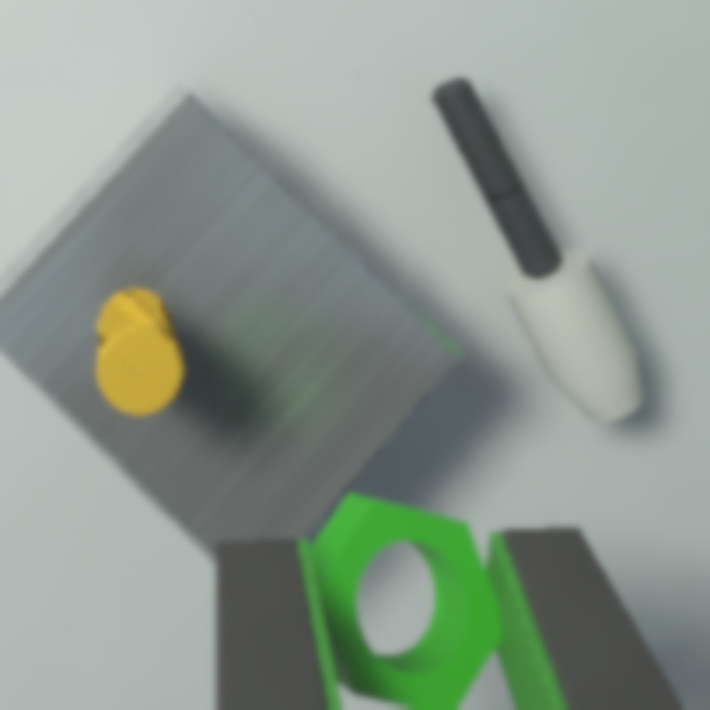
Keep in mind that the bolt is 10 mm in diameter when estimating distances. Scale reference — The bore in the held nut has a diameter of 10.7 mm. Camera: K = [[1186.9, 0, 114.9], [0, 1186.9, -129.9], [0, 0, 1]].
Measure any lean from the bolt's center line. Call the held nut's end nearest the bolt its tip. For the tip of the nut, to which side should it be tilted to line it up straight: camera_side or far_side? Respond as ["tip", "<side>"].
["tip", "camera_side"]

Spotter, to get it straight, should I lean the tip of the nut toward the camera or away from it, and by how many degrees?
Toward the camera, 14°

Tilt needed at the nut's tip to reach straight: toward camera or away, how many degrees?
Toward, 14°

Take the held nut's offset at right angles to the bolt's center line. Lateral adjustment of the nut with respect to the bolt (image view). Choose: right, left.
Left

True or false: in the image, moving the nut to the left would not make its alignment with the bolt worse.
True

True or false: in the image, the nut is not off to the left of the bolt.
True

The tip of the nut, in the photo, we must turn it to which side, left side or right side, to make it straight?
right

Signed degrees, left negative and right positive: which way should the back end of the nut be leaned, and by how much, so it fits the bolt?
-11°

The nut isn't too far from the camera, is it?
Yes, it is.

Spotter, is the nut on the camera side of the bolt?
No
